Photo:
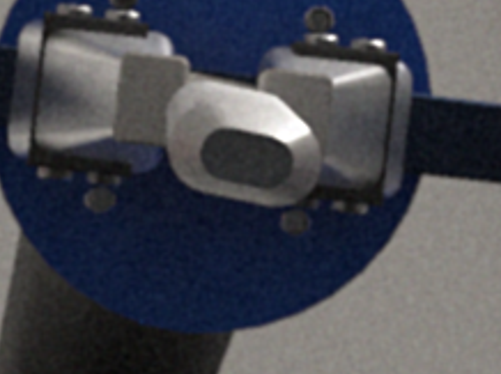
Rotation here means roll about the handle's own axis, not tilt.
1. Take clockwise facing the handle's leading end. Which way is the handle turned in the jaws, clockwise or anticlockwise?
Clockwise
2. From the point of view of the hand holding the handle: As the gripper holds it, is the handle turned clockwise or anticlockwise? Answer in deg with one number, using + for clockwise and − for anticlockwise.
-5.4
